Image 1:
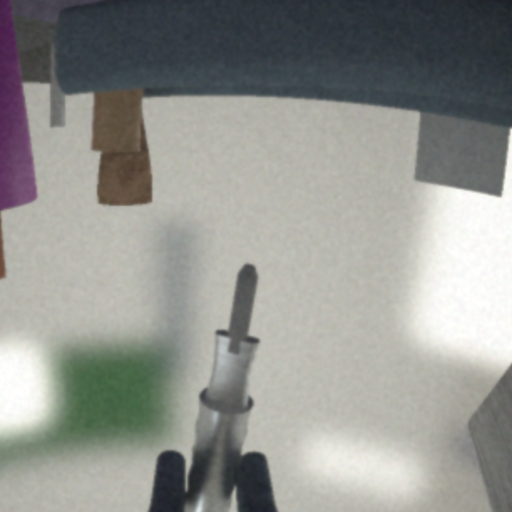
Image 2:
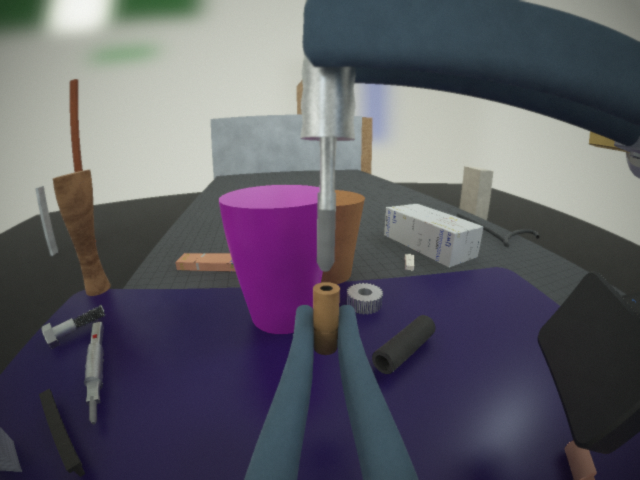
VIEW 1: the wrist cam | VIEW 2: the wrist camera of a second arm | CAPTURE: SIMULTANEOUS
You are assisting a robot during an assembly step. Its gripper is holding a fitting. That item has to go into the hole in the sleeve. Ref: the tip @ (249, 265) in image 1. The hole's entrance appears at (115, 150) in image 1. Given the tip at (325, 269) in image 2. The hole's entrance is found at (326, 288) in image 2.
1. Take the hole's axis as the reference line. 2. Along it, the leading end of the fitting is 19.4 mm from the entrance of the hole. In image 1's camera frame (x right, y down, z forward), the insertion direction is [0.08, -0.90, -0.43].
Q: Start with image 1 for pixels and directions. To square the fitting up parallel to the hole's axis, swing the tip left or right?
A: Left

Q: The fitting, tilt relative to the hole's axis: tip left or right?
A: Right

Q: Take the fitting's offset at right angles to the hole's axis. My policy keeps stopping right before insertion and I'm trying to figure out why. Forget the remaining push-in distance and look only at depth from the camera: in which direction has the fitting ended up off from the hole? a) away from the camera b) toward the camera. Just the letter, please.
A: b

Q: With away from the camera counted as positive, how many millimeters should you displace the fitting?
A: 7.8 mm

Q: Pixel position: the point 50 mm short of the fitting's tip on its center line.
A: (213, 472)

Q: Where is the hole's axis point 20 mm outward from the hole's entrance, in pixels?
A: (111, 249)

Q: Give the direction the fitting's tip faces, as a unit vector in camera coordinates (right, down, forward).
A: [0.13, -0.89, -0.43]

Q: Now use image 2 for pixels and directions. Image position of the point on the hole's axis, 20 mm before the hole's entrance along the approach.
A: (327, 232)

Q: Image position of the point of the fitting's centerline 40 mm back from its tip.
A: (328, 91)

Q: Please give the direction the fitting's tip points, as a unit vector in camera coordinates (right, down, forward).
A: [-0.01, 0.96, 0.27]

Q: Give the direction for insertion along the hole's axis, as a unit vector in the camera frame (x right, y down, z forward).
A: [0.00, 0.95, 0.32]

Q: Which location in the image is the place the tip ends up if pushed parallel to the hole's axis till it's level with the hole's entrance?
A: (324, 336)

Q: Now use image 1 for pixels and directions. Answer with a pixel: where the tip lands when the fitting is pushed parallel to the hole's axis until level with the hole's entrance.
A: (260, 162)

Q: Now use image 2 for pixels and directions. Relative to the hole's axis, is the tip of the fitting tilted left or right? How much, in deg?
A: Left, 1°

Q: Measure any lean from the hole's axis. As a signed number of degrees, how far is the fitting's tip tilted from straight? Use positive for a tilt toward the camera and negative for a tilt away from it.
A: +3°

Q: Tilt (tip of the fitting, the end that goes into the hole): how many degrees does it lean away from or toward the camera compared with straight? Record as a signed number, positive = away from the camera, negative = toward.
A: -3°
